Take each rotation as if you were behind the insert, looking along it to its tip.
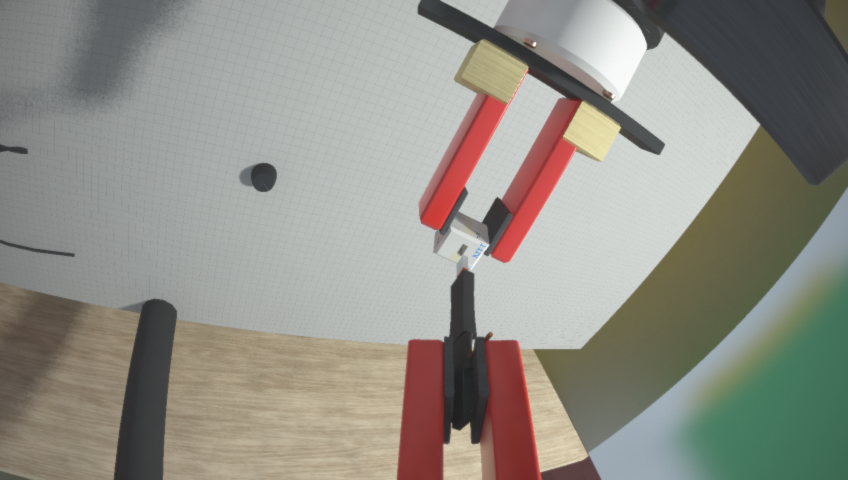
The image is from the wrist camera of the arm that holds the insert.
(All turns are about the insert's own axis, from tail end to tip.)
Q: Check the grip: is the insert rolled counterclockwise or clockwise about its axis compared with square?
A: clockwise
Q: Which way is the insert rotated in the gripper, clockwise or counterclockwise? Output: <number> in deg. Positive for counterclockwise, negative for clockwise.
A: -27
